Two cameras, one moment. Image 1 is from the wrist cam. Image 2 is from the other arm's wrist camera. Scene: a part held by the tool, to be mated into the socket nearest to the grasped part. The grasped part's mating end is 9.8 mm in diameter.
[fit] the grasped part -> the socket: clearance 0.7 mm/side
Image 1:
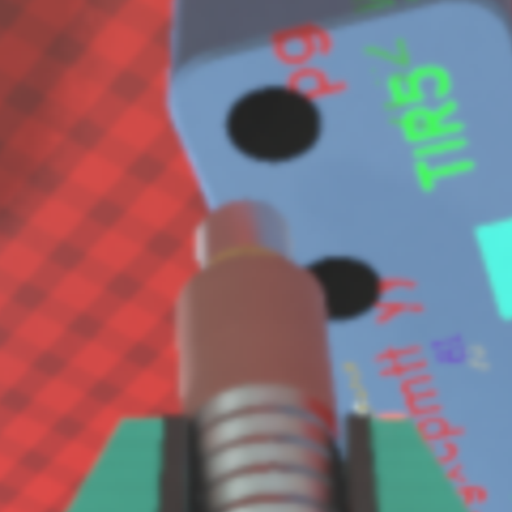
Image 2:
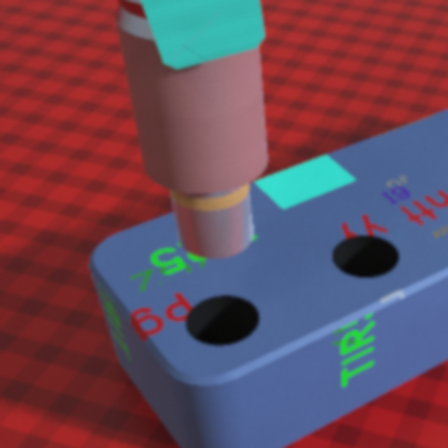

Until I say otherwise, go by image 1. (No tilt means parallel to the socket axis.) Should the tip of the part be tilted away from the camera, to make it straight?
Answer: Yes
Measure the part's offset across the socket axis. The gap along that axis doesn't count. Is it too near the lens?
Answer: No
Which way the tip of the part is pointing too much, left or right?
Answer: It points too much to the left.
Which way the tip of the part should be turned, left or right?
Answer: It should be turned to the right.
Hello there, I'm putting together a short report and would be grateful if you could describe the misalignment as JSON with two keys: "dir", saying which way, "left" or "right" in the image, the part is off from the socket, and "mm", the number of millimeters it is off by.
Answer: {"dir": "left", "mm": 3.4}
